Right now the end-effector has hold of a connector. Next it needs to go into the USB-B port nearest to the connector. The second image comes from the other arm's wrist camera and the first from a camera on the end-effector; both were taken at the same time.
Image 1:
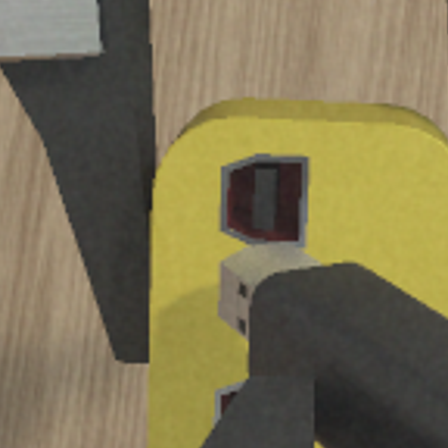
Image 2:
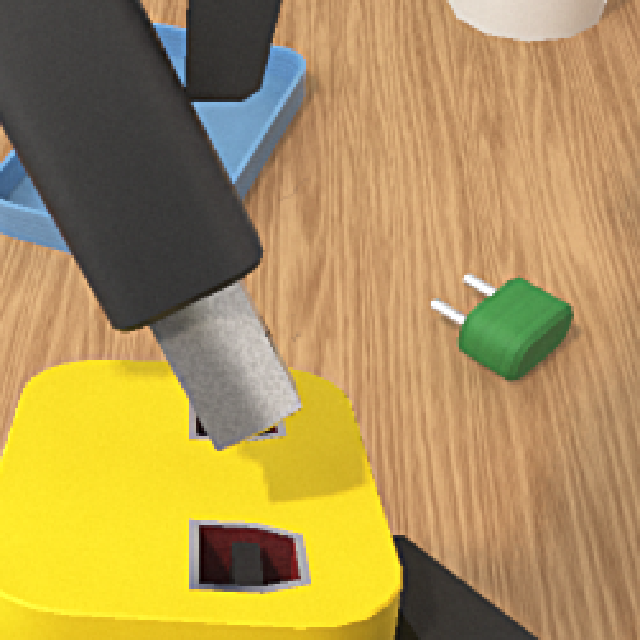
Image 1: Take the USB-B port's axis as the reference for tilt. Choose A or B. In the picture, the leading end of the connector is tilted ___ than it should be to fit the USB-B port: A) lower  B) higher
B

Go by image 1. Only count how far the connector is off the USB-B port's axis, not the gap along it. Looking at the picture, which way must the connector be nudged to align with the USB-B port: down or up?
Up
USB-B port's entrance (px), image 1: (264, 201)
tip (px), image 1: (251, 283)
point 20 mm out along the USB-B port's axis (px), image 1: (252, 246)
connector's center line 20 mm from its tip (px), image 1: (351, 357)
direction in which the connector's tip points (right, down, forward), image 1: [-0.48, -0.26, 0.84]
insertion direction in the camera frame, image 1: [0.01, -0.19, 0.98]
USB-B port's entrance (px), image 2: (247, 556)
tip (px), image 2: (257, 415)
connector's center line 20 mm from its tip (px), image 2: (141, 194)
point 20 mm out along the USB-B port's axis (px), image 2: (265, 316)
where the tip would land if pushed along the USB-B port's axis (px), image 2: (250, 513)
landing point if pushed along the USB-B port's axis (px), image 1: (256, 260)
